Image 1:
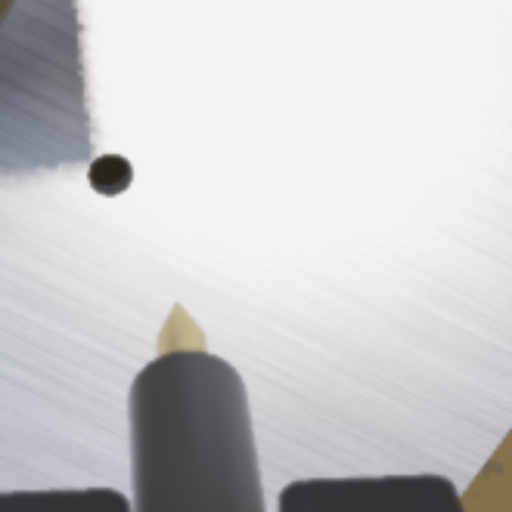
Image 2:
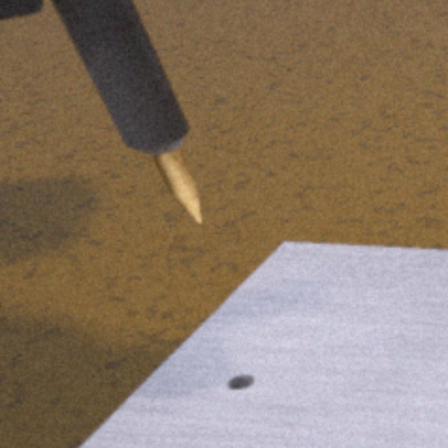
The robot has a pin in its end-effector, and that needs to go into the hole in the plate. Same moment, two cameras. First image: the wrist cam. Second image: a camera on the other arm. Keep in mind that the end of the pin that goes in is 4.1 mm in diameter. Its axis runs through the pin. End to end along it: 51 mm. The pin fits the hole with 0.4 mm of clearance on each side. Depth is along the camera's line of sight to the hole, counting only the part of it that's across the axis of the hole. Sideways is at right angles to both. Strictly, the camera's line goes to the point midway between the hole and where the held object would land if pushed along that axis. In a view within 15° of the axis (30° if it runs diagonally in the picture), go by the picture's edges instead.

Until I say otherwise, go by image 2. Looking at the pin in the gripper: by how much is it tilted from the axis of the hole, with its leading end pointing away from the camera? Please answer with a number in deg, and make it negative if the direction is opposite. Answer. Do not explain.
6
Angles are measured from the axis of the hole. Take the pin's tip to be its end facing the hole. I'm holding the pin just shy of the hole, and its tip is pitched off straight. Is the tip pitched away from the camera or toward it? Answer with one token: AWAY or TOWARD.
AWAY
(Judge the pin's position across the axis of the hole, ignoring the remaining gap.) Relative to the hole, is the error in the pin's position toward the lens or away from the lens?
Toward the lens
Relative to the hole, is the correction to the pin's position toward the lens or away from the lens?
Away from the lens
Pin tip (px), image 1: (177, 304)
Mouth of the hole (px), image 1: (110, 174)
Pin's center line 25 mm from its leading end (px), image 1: (194, 474)
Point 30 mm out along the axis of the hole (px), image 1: (147, 282)
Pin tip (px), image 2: (199, 222)
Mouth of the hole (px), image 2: (240, 382)
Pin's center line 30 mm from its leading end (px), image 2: (107, 31)
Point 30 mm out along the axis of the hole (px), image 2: (185, 228)
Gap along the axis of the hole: 31.3 mm
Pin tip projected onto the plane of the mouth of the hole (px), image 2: (255, 383)
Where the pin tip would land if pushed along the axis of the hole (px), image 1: (133, 188)
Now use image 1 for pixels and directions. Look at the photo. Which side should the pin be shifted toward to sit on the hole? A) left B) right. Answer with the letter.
A
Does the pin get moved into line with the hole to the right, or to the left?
left
